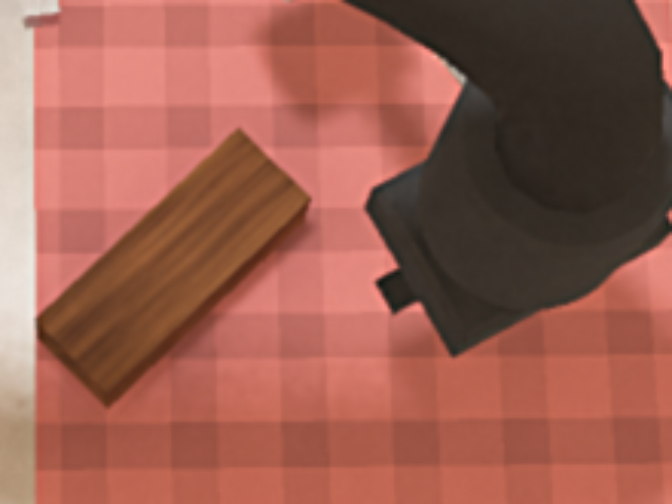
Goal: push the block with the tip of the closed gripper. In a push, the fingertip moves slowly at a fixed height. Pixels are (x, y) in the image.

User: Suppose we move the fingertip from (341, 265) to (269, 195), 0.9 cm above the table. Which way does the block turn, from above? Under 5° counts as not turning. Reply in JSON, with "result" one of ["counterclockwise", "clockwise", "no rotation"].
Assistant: {"result": "counterclockwise"}
